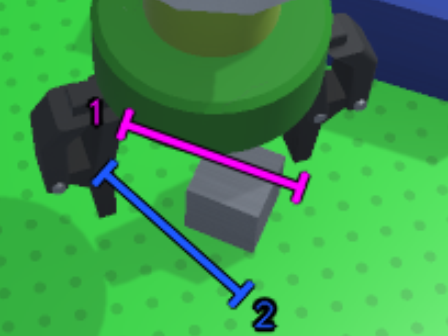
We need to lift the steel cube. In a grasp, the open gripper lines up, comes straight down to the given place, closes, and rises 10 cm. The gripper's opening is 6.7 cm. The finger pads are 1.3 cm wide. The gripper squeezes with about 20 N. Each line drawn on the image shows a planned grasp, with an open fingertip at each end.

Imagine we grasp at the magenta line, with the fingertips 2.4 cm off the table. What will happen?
It's held firmly, and lifts cleanly.
